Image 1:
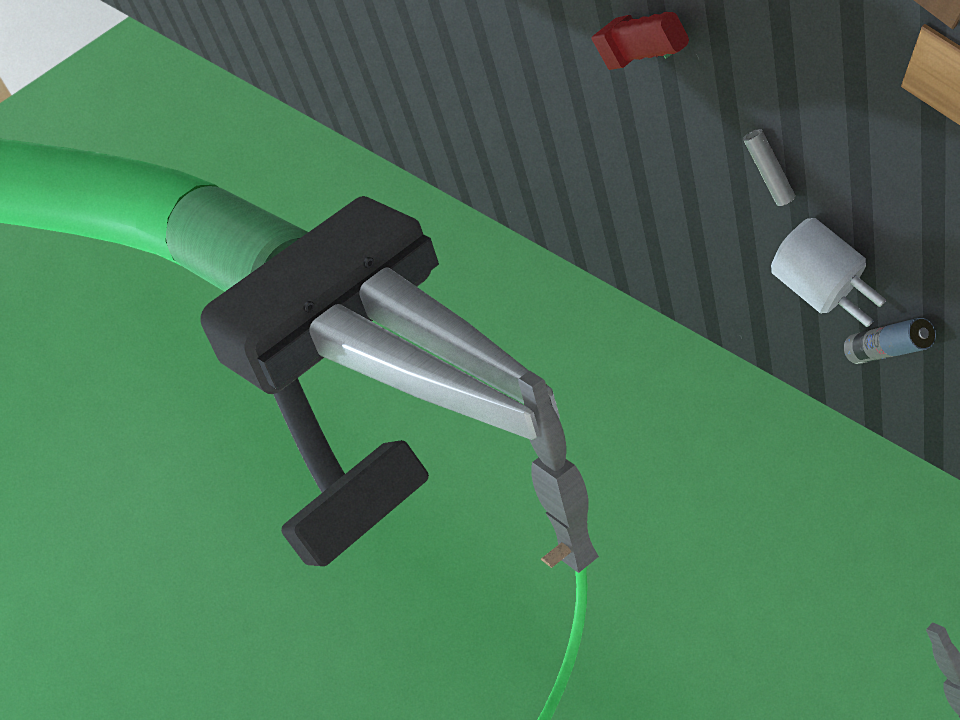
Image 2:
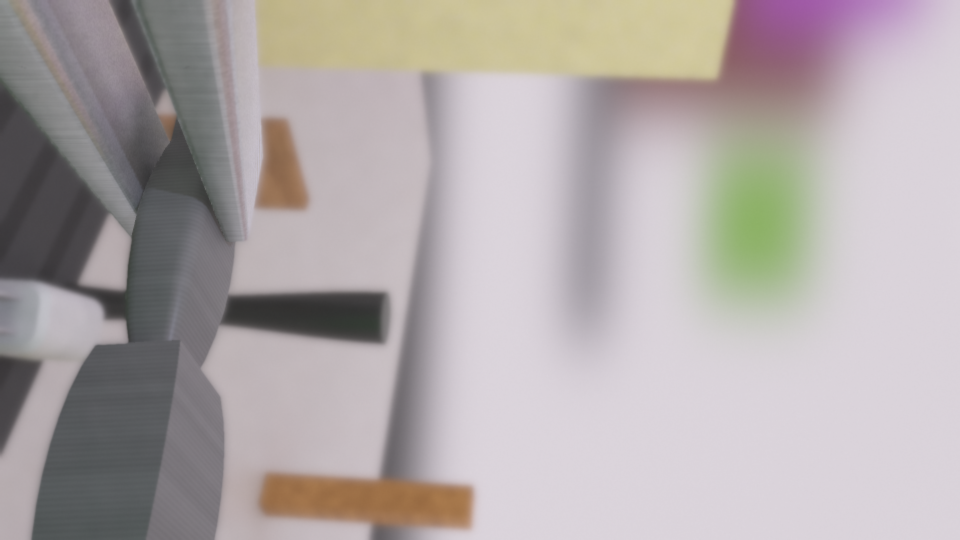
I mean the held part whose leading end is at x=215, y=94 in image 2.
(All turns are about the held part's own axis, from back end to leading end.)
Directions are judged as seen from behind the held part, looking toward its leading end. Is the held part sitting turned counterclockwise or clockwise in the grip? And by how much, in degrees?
4° counterclockwise

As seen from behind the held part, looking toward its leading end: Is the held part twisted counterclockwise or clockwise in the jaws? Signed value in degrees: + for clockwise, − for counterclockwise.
-4

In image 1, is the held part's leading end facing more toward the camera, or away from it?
toward
